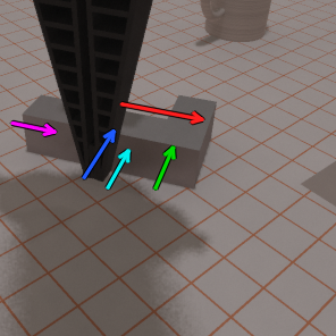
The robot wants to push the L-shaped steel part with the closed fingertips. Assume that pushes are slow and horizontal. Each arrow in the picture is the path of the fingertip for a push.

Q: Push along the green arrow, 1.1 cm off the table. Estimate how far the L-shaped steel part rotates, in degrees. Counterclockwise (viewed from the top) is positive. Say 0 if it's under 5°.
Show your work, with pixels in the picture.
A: The push goes from (155, 188) to (173, 147).
In the picture, it goes mostly up.
The center of mass is at (131, 137). Projected to the push's height, it's at (131, 142).
The push's line passes right of the center of mass.
Pushing up, right of the center of mass, turns it counterclockwise.
Answer: 24
